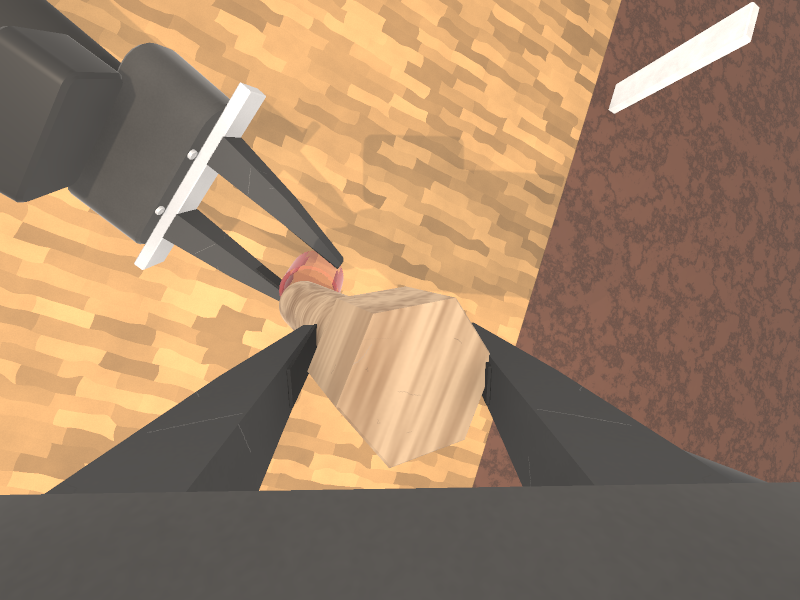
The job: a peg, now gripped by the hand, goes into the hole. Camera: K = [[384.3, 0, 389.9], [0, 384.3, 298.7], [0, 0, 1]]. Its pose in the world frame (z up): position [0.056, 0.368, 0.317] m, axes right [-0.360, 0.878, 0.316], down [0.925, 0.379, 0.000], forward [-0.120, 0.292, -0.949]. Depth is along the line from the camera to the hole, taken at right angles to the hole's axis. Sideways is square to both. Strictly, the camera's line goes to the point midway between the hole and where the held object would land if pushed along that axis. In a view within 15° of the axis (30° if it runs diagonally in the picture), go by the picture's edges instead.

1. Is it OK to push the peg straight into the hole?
Not yet. Tilt the peg's back end 15° left and 25° to the far side, pivoting on its tip. Then push it straight in.
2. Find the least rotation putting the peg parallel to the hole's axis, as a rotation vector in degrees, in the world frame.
[14, 25, -5]
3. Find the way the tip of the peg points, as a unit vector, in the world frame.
[-0.08, -0.17, -0.98]
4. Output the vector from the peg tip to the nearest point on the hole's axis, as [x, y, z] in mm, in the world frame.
[0.7, 0.4, -0.3]
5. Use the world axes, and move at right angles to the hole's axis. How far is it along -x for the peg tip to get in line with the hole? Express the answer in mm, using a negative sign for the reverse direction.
-1
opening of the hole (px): [308, 294]
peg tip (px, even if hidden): [303, 304]
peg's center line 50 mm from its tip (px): [335, 325]
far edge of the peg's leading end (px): [297, 323]
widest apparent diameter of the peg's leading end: 41 px
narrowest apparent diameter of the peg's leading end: 39 px
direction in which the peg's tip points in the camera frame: [-0.43, -0.13, 0.89]
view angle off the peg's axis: 15°
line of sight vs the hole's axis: 26°
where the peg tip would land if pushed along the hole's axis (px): [308, 292]
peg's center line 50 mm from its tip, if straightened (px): [275, 365]
